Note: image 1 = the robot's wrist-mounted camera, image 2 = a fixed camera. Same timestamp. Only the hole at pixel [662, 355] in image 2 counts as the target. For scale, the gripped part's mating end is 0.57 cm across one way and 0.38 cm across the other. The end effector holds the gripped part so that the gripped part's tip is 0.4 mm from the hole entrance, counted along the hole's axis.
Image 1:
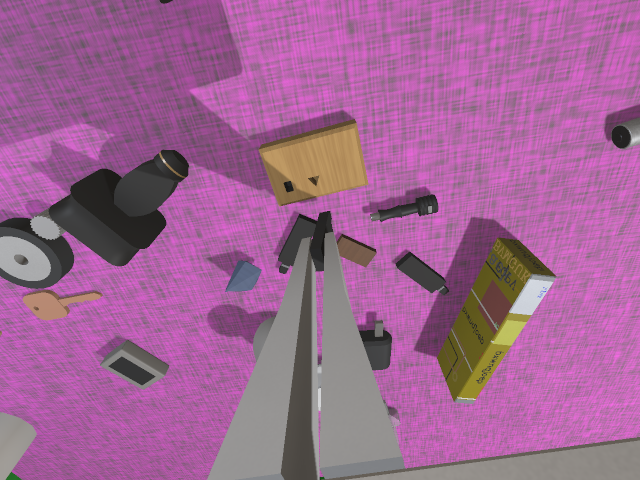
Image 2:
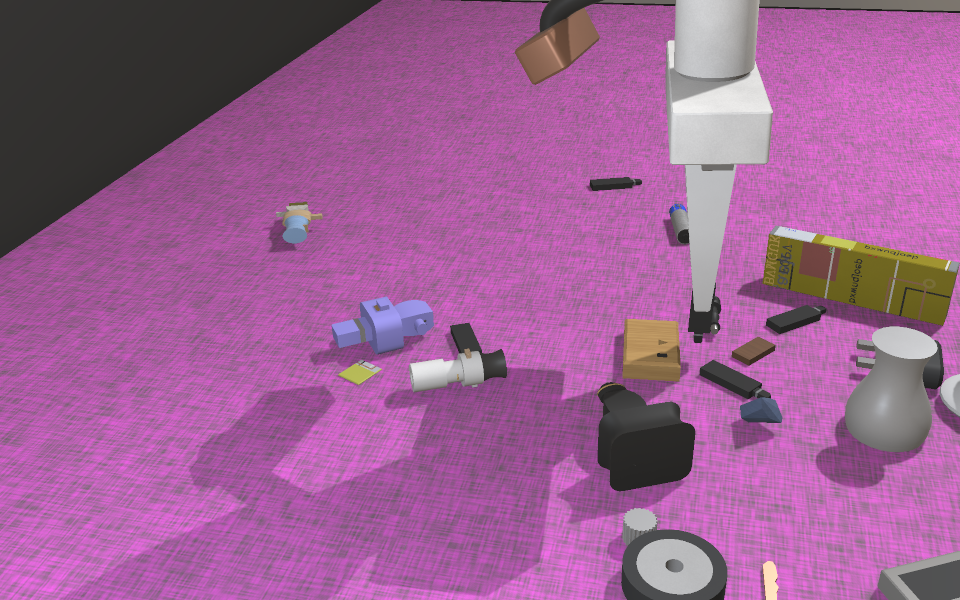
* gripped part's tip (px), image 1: (328, 214)
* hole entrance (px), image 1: (288, 186)
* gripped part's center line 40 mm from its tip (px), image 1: (320, 251)
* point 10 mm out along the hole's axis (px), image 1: (287, 193)
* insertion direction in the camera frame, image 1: [-0.01, -0.52, 0.86]
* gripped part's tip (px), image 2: (697, 341)
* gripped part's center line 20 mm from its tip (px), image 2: (700, 318)
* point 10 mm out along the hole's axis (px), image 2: (663, 342)
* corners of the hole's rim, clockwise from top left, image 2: (656, 353), (667, 353), (667, 357), (657, 356)
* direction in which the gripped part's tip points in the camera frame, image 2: [0.05, 0.79, 0.61]
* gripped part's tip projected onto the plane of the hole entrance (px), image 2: (697, 342)
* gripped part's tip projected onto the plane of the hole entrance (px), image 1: (328, 213)

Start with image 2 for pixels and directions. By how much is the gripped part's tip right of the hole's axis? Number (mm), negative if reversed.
21.8

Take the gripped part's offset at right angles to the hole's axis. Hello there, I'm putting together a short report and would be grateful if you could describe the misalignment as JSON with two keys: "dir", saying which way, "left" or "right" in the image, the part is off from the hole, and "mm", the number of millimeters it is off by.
{"dir": "right", "mm": 21.8}

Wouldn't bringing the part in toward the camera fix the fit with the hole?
Yes

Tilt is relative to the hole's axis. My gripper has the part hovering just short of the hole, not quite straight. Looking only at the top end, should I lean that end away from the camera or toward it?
Away from the camera.

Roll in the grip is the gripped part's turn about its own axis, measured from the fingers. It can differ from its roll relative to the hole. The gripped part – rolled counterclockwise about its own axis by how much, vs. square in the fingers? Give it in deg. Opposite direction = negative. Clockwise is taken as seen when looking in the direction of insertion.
-3.0
